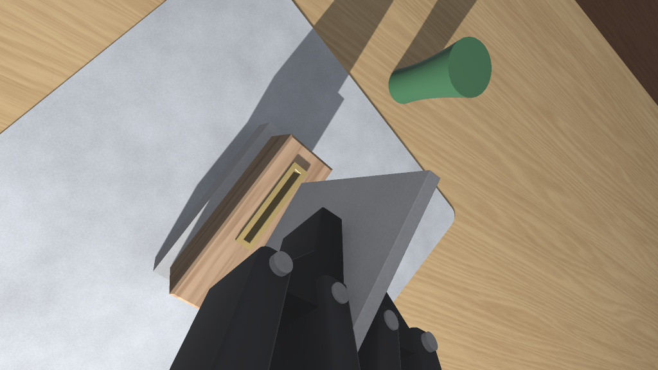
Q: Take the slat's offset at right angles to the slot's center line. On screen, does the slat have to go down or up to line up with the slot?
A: Up
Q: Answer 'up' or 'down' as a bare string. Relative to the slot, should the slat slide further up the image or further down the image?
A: up
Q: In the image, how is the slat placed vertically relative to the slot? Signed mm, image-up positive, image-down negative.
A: -5.2 mm
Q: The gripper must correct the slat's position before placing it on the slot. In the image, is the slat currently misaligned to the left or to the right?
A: To the left
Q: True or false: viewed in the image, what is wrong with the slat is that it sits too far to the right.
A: False
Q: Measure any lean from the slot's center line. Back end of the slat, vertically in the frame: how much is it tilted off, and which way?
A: 7°, up
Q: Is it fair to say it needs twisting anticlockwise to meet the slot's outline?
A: No
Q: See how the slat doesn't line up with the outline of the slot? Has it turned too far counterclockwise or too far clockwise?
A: counterclockwise
